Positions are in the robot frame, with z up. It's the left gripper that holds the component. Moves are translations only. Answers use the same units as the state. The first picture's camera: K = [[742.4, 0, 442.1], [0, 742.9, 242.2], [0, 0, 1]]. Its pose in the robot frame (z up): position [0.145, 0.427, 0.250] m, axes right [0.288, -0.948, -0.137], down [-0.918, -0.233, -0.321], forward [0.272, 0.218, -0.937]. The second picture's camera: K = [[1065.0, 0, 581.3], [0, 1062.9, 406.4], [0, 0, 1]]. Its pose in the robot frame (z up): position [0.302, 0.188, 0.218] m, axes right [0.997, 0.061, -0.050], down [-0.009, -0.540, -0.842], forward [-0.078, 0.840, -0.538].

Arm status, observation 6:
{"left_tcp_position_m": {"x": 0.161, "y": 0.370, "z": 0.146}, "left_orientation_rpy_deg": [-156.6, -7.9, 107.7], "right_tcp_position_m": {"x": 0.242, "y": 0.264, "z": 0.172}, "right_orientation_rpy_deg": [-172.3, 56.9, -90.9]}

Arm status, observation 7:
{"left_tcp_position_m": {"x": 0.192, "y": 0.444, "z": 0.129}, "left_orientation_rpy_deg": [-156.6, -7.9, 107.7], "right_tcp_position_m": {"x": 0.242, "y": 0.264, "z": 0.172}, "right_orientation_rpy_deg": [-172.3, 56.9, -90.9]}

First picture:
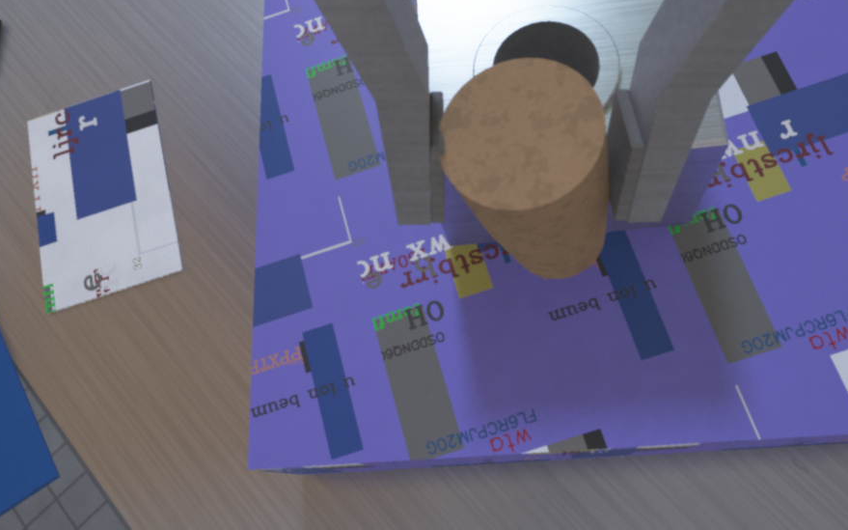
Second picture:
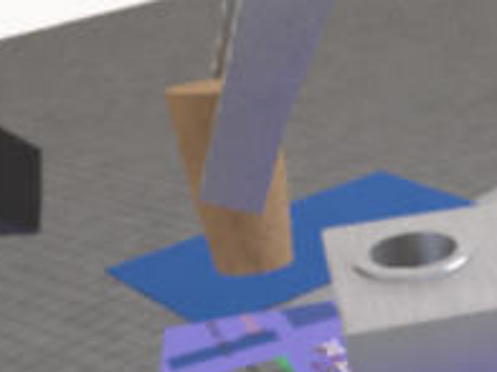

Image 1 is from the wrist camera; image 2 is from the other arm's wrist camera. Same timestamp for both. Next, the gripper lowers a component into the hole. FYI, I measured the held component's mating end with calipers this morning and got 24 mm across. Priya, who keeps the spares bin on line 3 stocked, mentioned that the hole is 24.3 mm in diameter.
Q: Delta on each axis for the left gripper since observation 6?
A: {"x": 0.031, "y": 0.074, "z": -0.017}
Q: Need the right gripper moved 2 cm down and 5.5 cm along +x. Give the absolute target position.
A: {"x": 0.297, "y": 0.264, "z": 0.152}
